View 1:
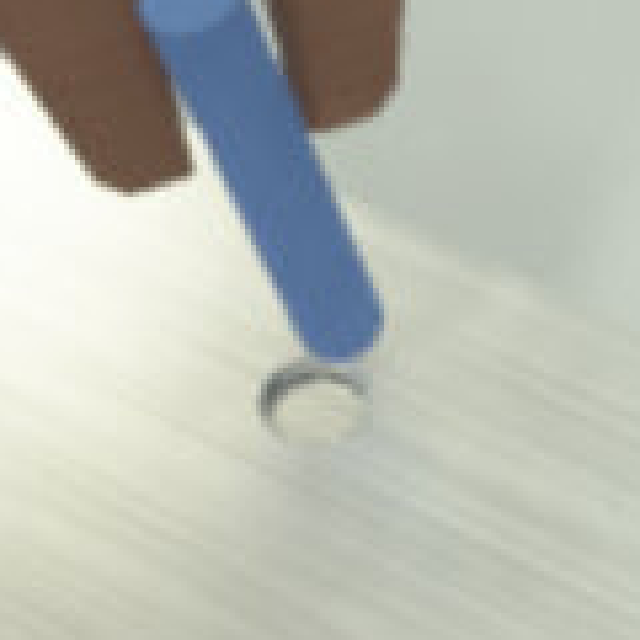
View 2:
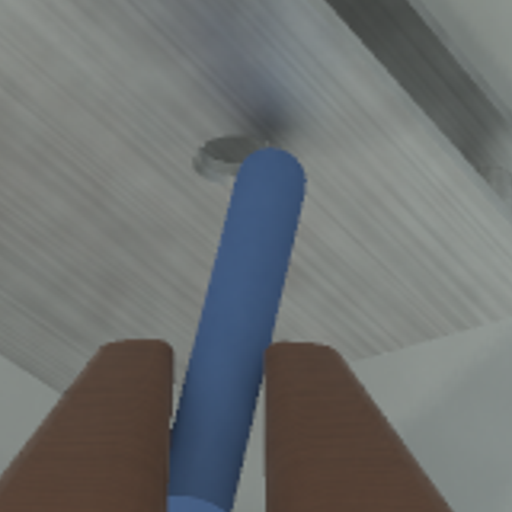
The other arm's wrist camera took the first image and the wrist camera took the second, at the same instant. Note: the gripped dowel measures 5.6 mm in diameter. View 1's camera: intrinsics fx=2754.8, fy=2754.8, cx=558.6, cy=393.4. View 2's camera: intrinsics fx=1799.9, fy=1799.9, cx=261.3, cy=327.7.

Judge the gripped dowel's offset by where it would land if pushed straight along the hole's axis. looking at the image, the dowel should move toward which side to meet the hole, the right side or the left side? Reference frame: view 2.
the left side
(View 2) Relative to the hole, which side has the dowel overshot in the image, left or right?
Right
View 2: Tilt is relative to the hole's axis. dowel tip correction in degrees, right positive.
-11
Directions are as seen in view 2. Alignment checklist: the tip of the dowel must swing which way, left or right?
left
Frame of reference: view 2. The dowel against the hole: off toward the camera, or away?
toward the camera
